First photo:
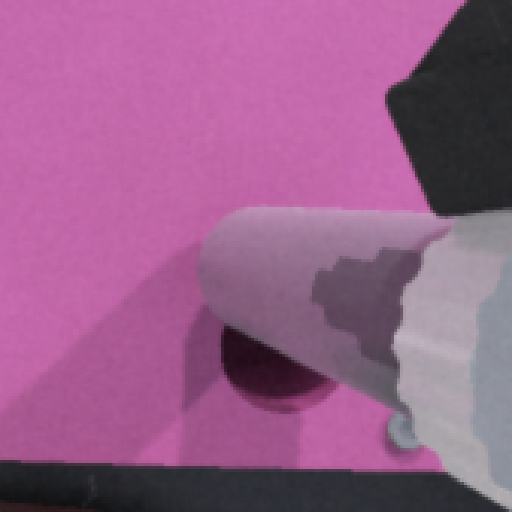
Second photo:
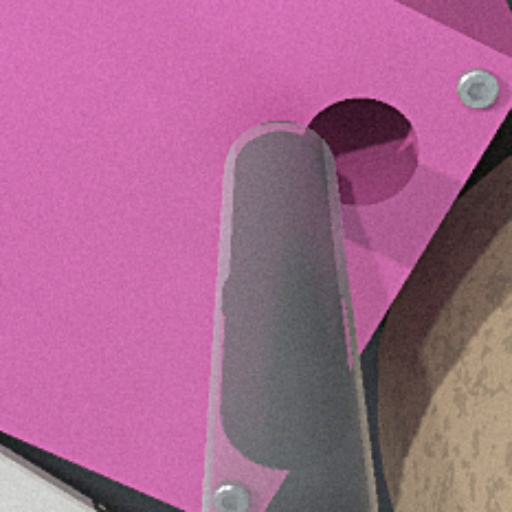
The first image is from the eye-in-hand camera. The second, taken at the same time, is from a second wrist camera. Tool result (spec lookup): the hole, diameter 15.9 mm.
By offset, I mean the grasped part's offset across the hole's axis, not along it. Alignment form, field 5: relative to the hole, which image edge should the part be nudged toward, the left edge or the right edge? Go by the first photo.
Right edge
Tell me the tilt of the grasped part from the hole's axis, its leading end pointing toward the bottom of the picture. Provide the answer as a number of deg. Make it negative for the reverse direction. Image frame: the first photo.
0
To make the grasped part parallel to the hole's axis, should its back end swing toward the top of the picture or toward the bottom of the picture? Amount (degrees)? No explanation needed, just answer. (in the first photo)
0°
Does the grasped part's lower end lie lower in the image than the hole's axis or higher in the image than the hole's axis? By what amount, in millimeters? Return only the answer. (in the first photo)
Higher, 10 mm
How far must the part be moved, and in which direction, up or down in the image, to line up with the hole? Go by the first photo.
10 mm down
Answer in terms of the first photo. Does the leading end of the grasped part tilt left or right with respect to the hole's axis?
Left
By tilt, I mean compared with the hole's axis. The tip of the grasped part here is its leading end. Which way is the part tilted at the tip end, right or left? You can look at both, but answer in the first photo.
Left
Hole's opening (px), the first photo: (286, 348)
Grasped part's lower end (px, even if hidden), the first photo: (258, 269)
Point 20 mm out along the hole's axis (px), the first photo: (315, 371)
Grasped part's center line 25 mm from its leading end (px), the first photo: (310, 283)
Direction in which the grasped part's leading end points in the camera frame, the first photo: [-0.19, -0.10, 0.98]
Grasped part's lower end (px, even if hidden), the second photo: (279, 169)
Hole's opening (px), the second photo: (359, 152)
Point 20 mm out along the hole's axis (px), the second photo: (367, 234)
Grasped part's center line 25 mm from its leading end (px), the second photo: (282, 268)
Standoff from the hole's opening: 5 mm
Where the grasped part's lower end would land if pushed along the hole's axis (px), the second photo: (280, 150)
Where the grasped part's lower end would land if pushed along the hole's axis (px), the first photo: (252, 266)
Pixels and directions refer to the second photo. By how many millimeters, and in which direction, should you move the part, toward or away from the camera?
1 mm away from the camera
